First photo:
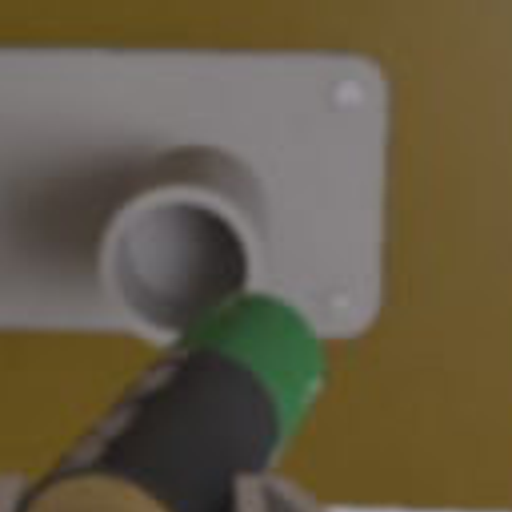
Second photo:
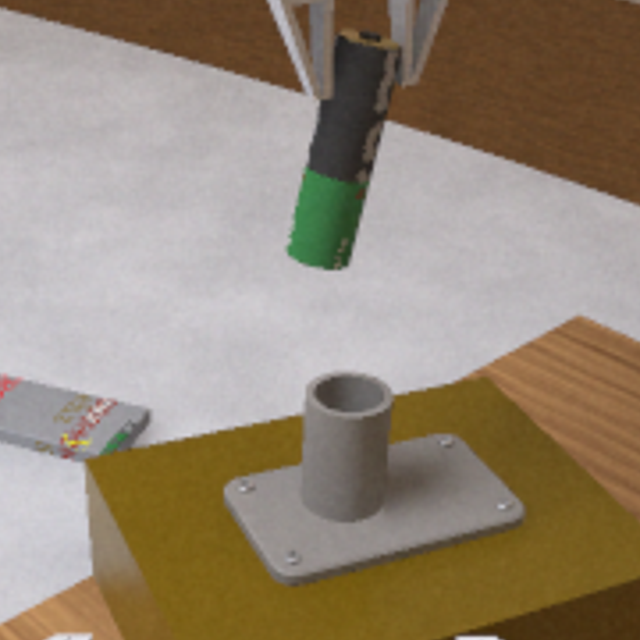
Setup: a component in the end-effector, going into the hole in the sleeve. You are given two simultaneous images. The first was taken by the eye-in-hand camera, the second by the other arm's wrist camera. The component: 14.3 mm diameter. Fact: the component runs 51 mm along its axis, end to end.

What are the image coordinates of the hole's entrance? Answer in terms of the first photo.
(181, 268)
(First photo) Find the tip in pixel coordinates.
(253, 359)
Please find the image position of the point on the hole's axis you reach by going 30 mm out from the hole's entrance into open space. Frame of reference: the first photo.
(161, 337)
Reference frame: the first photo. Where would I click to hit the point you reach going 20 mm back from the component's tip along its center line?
(204, 423)
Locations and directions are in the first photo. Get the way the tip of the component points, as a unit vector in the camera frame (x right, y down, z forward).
[0.26, -0.20, 0.95]
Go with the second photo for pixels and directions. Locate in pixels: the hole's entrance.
(349, 393)
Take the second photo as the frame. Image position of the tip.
(317, 257)
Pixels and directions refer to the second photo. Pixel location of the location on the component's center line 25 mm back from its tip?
(343, 151)
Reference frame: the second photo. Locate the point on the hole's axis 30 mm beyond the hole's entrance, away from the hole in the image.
(356, 280)
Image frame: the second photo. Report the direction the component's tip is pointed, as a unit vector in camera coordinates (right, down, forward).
[-0.22, 0.86, 0.46]
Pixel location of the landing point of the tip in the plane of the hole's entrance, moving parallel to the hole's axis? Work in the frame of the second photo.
(310, 401)
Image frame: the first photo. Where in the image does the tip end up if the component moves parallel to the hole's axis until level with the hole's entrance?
(261, 268)
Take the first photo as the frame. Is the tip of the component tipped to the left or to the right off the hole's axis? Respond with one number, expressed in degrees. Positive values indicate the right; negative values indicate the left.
+11
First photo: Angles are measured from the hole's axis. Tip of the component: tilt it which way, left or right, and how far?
11° to the left
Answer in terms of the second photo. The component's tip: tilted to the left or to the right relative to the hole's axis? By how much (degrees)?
10° left
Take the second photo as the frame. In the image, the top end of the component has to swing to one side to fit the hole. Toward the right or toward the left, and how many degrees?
Toward the left, 10°
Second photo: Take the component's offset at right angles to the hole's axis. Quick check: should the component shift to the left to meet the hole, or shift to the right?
It should shift to the right.
